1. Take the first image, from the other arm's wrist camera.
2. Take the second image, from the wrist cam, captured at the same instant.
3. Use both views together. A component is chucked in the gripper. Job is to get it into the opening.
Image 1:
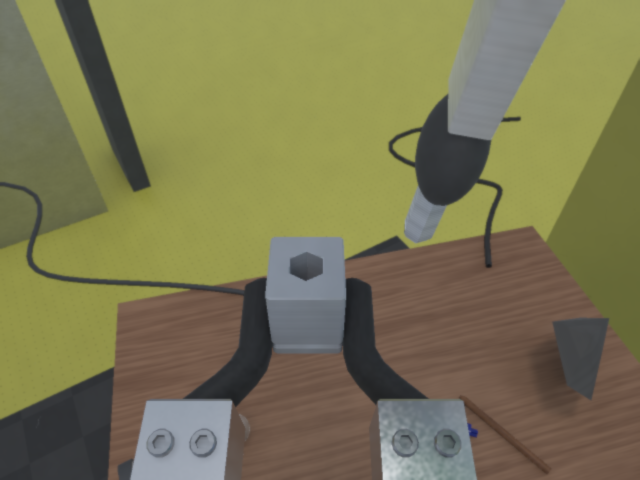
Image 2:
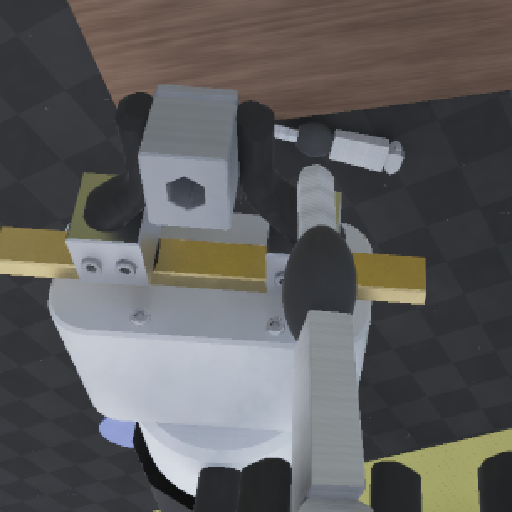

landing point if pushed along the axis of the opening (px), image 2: (315,169)
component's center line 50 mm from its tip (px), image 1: (501,29)
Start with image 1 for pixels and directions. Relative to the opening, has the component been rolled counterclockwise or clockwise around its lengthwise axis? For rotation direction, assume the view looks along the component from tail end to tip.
clockwise
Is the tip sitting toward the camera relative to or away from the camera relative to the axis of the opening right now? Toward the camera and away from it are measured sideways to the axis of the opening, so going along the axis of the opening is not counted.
away
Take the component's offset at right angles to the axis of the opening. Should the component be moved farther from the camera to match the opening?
No
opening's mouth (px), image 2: (186,194)
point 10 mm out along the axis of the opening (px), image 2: (178,229)
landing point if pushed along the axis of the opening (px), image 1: (415,237)
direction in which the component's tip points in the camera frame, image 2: [-0.04, -0.89, 0.46]
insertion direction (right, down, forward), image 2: [0.03, -0.82, 0.57]
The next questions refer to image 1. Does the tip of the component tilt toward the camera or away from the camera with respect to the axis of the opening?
away
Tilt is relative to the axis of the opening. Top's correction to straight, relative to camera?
7° away from the camera.
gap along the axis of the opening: 1 mm
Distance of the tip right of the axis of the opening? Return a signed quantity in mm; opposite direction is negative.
24
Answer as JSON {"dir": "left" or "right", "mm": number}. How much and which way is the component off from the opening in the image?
{"dir": "right", "mm": 24}
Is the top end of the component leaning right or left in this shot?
Right.
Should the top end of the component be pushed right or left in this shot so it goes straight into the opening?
Left.
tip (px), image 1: (416,234)
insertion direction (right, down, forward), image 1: [0.00, 0.68, 0.73]
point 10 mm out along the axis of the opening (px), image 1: (305,233)
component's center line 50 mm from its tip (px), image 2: (323,409)
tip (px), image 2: (315,174)
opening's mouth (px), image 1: (306,265)
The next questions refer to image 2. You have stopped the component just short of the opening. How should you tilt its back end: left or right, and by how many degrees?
Left, 6°
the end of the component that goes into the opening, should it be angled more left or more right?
right
